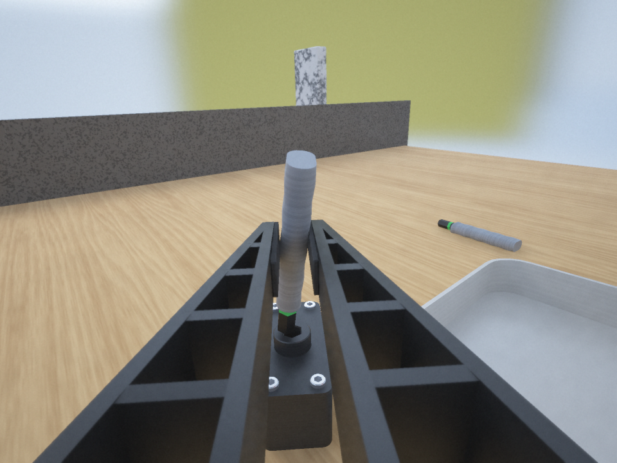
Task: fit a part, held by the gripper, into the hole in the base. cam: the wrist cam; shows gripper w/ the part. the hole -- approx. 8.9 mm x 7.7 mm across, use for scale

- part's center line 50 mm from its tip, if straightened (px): (279, 223)
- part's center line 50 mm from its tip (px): (294, 237)
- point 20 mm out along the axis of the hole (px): (290, 292)
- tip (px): (285, 327)

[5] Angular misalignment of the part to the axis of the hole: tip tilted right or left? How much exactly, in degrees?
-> left, 6°
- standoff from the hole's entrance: 1 mm
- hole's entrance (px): (292, 330)

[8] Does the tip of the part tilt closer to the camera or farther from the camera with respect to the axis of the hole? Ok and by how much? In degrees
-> farther, 14°

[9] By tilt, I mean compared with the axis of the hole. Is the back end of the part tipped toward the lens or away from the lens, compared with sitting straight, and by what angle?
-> Toward the lens, 14°

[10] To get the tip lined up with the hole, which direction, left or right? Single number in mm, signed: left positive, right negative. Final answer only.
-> -3

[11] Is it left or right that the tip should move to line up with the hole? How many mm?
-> right, 3 mm
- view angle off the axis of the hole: 54°

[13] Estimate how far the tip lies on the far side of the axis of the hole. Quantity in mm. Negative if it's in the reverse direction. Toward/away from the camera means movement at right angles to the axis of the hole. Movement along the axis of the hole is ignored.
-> 1
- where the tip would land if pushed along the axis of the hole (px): (286, 330)
